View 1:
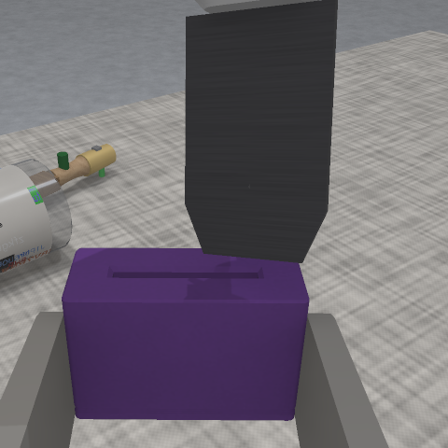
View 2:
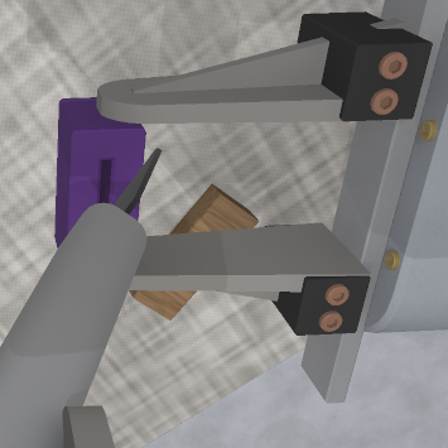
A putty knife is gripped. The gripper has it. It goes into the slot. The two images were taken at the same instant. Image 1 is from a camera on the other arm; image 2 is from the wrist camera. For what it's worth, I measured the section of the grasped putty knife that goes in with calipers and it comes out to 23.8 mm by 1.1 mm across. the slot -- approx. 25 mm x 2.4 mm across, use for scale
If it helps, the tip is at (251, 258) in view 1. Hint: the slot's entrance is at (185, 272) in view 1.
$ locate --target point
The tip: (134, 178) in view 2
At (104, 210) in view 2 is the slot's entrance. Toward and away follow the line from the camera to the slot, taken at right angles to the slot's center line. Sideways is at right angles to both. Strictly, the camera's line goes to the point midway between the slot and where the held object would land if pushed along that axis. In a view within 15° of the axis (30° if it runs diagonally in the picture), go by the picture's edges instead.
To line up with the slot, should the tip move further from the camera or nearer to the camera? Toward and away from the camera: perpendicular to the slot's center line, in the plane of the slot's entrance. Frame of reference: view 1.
further
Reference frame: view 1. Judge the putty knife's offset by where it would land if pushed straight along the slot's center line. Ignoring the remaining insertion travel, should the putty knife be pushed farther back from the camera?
Yes.
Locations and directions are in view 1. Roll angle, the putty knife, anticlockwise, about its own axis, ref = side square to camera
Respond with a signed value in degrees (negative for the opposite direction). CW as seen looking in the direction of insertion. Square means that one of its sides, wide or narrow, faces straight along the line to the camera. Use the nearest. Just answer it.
-24
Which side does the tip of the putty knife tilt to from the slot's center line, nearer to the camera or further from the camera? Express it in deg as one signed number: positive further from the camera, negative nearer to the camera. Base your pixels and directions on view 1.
-21
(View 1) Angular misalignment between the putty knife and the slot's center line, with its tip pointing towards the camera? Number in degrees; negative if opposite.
21
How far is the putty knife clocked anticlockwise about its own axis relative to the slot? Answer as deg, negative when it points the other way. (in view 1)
-30
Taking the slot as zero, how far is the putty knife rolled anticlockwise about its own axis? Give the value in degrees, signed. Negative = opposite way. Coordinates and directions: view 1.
-30
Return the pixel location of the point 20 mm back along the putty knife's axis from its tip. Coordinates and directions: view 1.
(254, 128)
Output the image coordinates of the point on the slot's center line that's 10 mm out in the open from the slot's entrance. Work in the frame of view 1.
(185, 219)
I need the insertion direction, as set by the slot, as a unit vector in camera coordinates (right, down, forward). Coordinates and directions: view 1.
[0.00, 0.85, 0.52]
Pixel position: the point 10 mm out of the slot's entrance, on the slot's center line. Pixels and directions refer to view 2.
(110, 227)
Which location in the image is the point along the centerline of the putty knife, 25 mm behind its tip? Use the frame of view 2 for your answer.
(114, 221)
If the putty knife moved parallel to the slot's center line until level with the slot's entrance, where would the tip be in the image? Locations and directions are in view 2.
(130, 169)
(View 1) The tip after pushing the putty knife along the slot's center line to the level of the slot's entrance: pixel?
(248, 290)
